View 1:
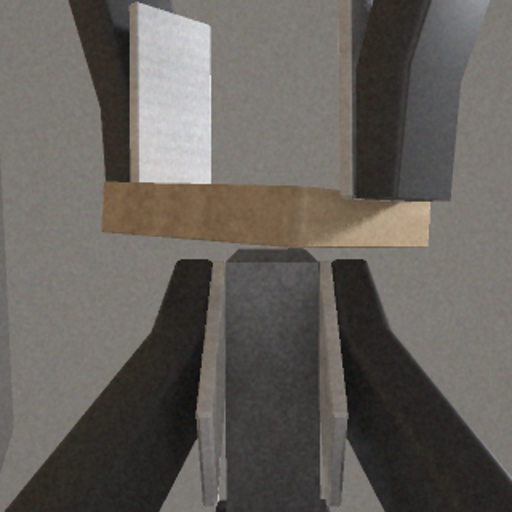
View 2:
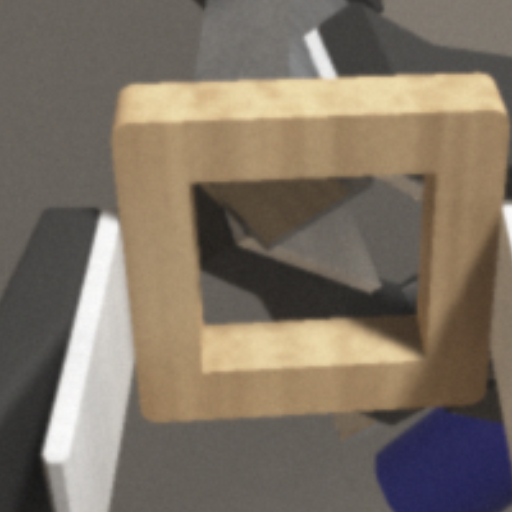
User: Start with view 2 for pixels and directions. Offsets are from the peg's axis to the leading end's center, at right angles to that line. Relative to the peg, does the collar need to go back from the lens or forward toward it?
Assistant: Forward toward the lens, 5 mm.
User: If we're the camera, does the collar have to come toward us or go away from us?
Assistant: toward us
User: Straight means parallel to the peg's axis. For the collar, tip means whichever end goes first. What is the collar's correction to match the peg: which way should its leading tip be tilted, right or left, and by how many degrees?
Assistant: Right, 3.3 degrees
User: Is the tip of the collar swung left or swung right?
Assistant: It's swung left.
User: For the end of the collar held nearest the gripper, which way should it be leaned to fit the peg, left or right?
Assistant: left
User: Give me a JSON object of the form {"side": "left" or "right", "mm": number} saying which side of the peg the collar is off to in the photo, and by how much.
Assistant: {"side": "right", "mm": 4}
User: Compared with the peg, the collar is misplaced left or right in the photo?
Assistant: Right
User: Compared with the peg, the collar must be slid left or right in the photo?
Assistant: Left
